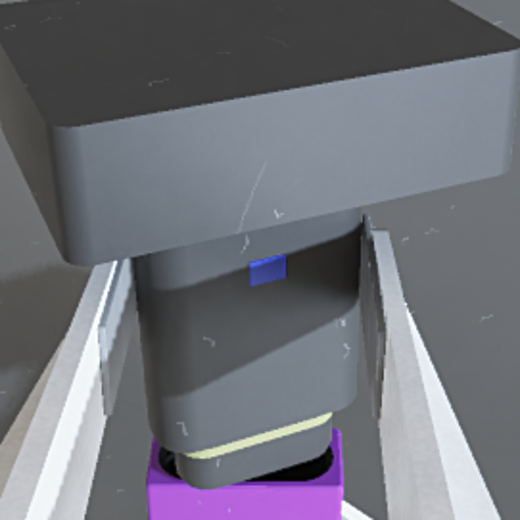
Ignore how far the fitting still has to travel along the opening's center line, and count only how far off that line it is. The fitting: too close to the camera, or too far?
Too close
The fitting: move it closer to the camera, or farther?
Farther
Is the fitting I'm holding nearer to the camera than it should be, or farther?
It's nearer than it should be.
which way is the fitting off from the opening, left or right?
right
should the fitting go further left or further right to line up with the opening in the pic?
further left
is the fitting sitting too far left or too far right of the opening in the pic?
too far right
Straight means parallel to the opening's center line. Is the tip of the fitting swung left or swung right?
It's swung right.
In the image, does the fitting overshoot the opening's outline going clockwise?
No.
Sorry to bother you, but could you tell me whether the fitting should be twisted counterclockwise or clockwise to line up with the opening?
Clockwise
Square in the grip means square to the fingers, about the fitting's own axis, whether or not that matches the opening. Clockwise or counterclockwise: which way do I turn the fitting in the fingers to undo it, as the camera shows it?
clockwise
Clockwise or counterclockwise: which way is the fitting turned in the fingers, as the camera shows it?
counterclockwise
